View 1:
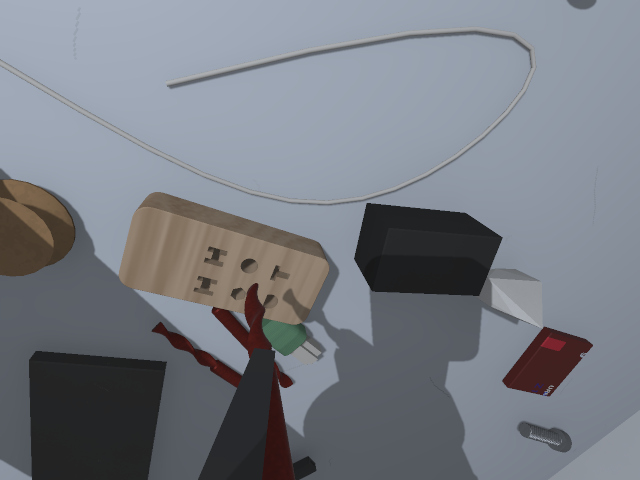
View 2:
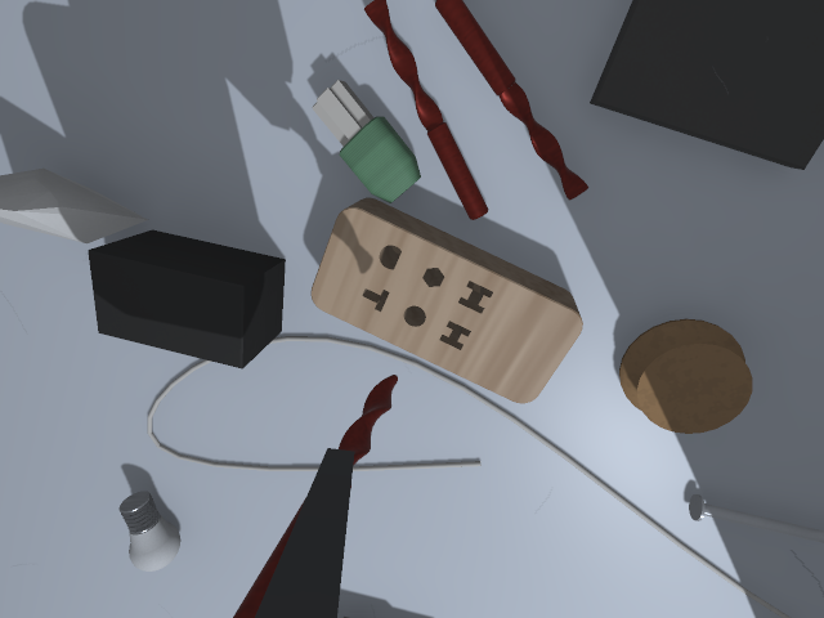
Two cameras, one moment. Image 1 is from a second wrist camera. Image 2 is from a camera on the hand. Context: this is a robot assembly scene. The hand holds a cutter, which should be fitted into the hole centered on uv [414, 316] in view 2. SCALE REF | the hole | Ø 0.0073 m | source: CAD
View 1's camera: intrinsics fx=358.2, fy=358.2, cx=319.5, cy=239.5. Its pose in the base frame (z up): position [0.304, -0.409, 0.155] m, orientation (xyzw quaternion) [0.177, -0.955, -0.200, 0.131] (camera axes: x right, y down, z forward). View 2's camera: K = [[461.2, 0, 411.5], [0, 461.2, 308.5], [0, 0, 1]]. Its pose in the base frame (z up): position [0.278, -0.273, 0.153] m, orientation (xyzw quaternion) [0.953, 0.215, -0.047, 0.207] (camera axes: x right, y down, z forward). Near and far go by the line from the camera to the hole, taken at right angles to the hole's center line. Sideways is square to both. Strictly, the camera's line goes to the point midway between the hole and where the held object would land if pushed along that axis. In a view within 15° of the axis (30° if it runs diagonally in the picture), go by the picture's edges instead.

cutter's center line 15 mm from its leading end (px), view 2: [372, 414]

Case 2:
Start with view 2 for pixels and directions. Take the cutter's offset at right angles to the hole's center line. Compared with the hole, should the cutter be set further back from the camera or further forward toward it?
Further forward

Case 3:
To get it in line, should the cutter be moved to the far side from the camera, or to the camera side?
To the camera side, 7.2 mm.

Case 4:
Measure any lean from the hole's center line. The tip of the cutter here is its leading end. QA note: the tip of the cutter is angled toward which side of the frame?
Right
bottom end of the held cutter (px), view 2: [390, 383]
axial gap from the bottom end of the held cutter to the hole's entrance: 29.9 mm
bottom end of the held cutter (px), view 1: [252, 290]
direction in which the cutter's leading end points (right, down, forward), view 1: [-0.24, -0.43, 0.87]
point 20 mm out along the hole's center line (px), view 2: [402, 343]
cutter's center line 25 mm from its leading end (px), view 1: [258, 339]
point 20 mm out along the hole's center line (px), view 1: [249, 292]
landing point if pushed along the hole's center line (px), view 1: [251, 250]
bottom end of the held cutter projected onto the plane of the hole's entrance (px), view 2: [410, 335]
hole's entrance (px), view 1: [249, 266]

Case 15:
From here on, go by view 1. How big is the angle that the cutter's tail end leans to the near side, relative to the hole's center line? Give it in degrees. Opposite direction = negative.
0

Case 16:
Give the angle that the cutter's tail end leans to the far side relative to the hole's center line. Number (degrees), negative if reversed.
0
